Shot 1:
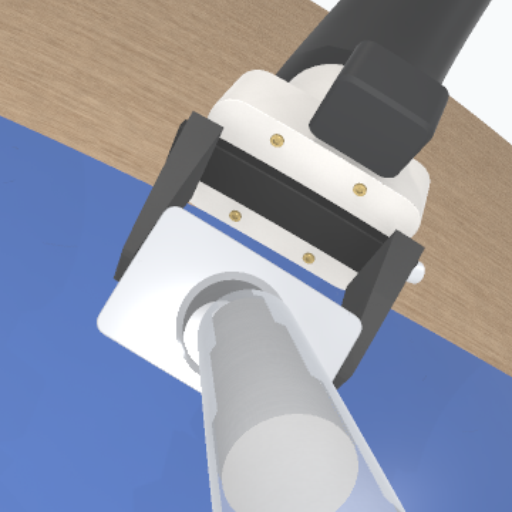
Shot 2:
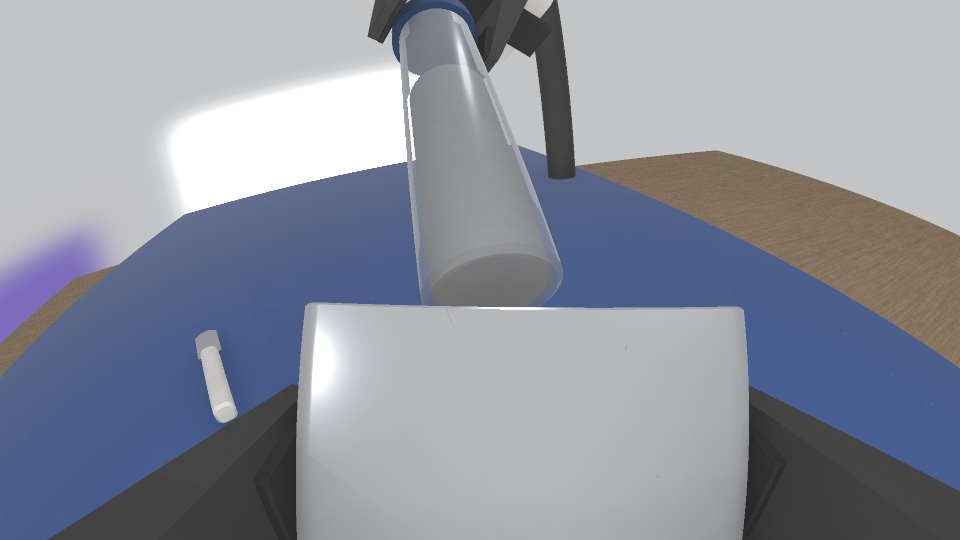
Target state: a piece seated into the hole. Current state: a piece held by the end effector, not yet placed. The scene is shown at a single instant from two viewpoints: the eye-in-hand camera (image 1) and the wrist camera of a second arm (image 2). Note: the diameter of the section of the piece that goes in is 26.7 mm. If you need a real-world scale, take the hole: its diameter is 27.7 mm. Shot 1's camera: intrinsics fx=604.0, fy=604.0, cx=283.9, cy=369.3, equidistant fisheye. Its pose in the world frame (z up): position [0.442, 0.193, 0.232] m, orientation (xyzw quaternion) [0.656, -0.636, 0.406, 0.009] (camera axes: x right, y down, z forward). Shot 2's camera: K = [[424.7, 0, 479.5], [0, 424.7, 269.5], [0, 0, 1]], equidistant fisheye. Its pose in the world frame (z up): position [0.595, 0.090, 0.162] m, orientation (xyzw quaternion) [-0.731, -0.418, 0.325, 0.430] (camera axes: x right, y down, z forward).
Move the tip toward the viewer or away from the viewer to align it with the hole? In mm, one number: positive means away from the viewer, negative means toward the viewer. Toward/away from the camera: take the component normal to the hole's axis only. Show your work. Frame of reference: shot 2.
Tip at [494, 294], hole at [517, 329]
Gap along the axis ≈ 6.5 mm
Pushed straight in, it lands at [493, 330]
Its miss has a component of 0.4 px away from the viewer
Scale that way ≈ 0.77 px/mm
Offset = 0.4 / 0.77 = 0.5 mm
=> -0.5
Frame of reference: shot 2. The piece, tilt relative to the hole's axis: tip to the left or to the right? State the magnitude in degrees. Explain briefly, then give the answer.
Tip at [494, 294]
50 mm back along its center line: [456, 132]
If it were straight, that would be at [496, 80]
The difference has a component of 43.6 px to the left
At about 4.09 px/mm, that's 43.6 / 4.09 = 10.7 mm
Its back end leans asin(10.7 / 50) = 12° that way, so its tip points to the right
=> right, 12°
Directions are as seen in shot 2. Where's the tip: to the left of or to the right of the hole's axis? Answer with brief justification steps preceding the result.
Tip at [494, 294], hole at [517, 329]
Gap along the axis ≈ 6.5 mm
Pushed straight in, it lands at [493, 330]
Its miss has a component of 23.9 px to the left
Scale that way ≈ 5.61 px/mm
Offset = 23.9 / 5.61 = 4.3 mm
=> left
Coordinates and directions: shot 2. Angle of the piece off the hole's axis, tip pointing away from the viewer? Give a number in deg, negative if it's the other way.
-19
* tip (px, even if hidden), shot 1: [247, 337]
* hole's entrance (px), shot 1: [233, 328]
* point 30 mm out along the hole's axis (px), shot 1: [243, 319]
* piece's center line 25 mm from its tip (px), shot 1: [259, 374]
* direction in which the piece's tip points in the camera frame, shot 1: [-0.16, -0.38, 0.91]
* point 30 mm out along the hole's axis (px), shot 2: [517, 178]
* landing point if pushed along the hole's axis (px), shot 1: [245, 338]
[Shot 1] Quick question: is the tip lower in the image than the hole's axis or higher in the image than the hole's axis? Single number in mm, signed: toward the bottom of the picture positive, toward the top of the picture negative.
2.7
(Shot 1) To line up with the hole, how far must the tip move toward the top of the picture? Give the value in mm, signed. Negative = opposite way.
2.7
